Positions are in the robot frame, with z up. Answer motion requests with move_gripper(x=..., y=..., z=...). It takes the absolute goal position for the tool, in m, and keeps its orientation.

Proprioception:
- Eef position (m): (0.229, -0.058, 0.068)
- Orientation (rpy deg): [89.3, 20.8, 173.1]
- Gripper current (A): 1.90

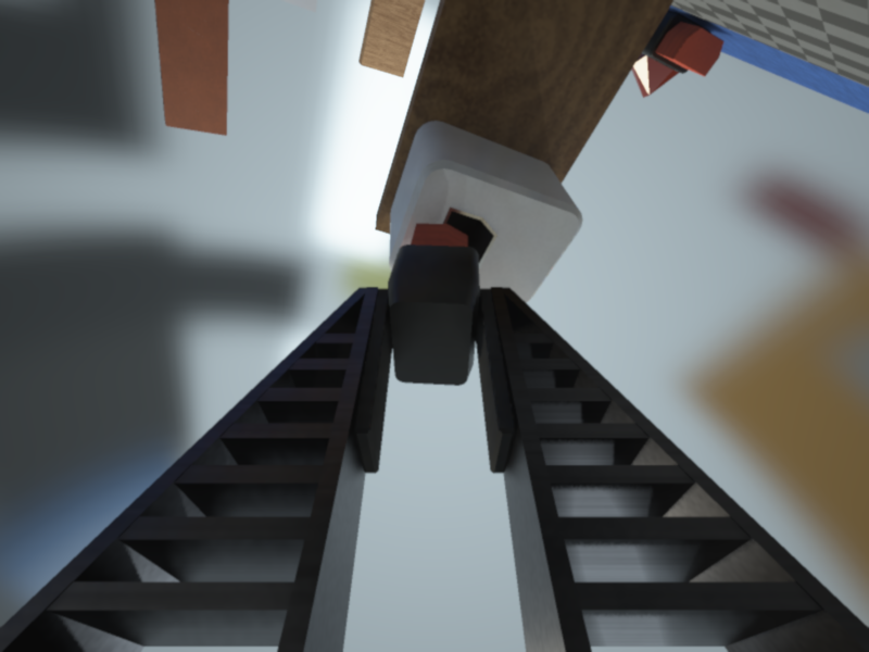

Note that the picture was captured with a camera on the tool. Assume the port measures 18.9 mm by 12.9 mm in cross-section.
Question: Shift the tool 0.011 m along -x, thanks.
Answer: move_gripper(x=0.218, y=-0.058, z=0.068)
